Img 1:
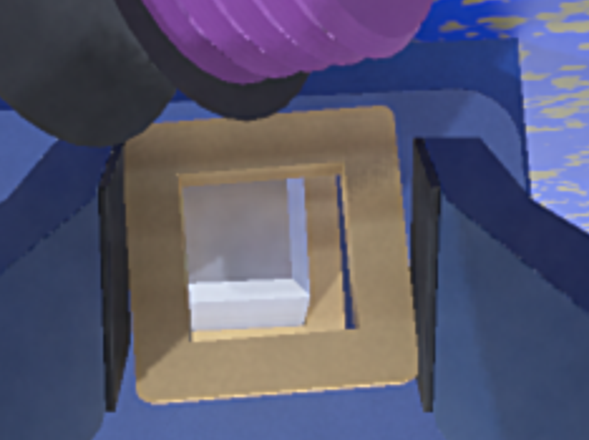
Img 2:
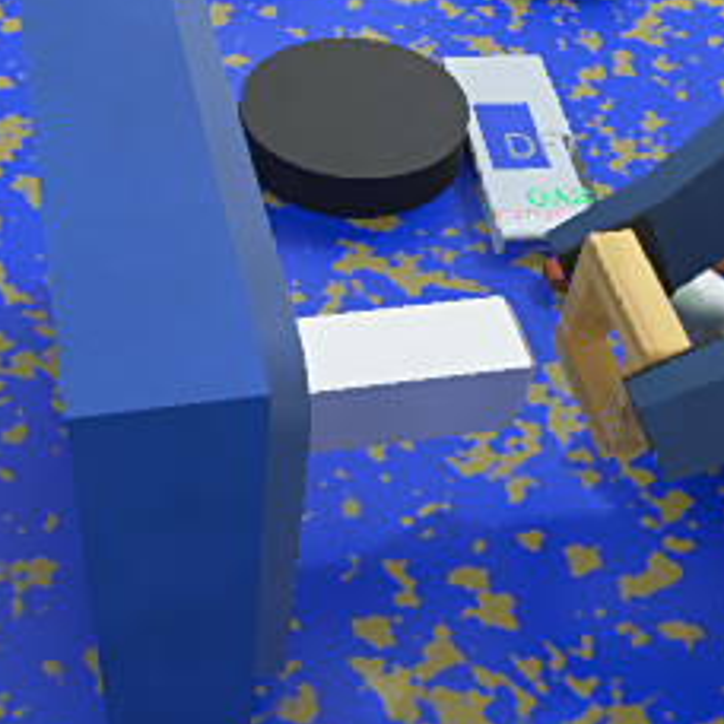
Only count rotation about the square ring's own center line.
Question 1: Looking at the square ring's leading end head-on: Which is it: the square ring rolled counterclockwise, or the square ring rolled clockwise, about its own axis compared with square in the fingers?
clockwise
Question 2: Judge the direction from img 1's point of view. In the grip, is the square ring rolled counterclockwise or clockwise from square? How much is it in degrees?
counterclockwise, 5 degrees
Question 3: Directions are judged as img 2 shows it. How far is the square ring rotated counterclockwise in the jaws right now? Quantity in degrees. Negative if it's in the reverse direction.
-5
